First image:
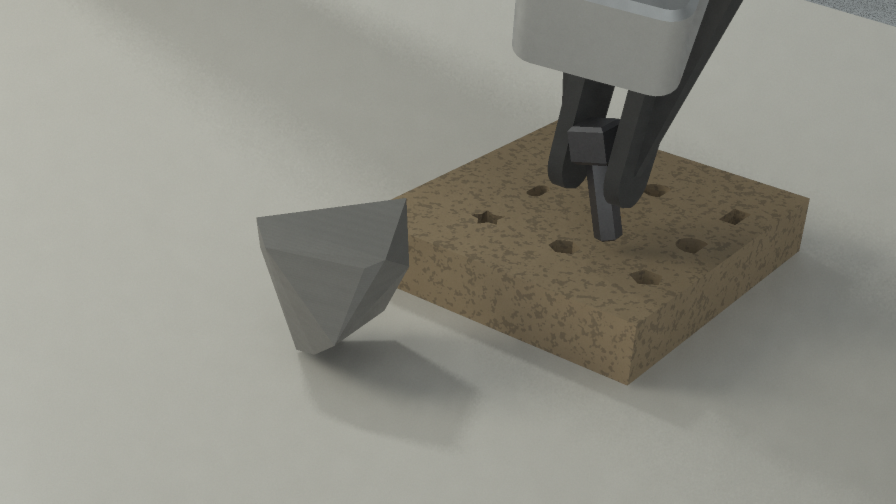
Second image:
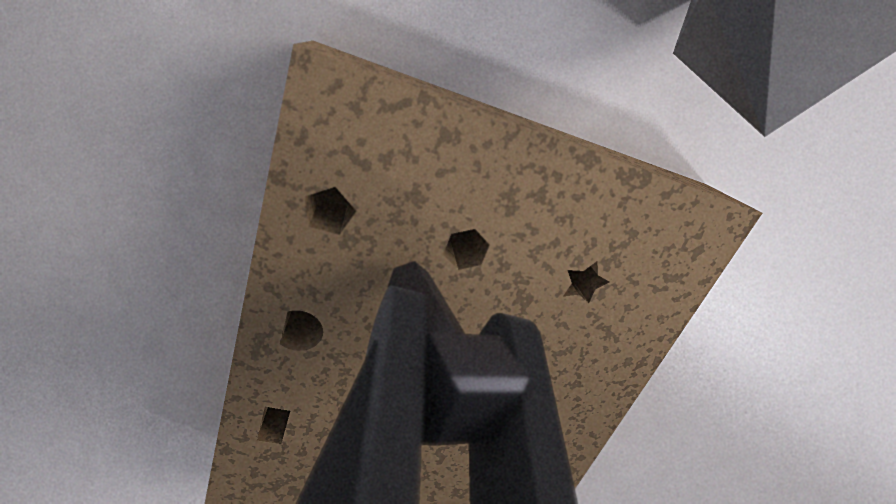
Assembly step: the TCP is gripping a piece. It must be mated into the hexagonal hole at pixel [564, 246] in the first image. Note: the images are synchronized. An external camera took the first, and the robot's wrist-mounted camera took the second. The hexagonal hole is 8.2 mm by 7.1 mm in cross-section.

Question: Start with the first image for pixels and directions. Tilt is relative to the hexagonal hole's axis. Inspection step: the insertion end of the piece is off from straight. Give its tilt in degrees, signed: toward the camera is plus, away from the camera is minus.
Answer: 6.0°
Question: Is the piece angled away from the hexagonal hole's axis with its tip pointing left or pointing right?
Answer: Right
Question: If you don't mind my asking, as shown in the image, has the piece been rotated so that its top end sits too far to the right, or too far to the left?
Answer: Its top end sits 13.2° too far to the left.
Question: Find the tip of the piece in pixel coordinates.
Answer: [608, 237]
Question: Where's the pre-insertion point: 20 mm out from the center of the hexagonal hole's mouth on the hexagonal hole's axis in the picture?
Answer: [573, 173]
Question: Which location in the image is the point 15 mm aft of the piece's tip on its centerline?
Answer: [602, 180]
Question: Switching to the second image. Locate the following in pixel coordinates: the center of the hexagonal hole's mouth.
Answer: [466, 249]
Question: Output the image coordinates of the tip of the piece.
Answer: [407, 278]
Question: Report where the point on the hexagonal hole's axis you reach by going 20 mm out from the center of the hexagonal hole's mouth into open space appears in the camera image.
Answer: [488, 317]
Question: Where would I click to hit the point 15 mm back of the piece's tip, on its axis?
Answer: [436, 335]
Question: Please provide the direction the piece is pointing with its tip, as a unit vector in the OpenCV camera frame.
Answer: [-0.34, -0.48, 0.81]
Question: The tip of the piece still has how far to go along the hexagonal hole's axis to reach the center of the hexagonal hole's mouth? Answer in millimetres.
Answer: 3.3 mm
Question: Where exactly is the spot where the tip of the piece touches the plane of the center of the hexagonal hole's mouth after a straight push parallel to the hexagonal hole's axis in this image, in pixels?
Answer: [407, 268]
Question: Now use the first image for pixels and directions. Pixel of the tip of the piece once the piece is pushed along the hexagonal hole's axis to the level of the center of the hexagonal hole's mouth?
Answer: [606, 249]
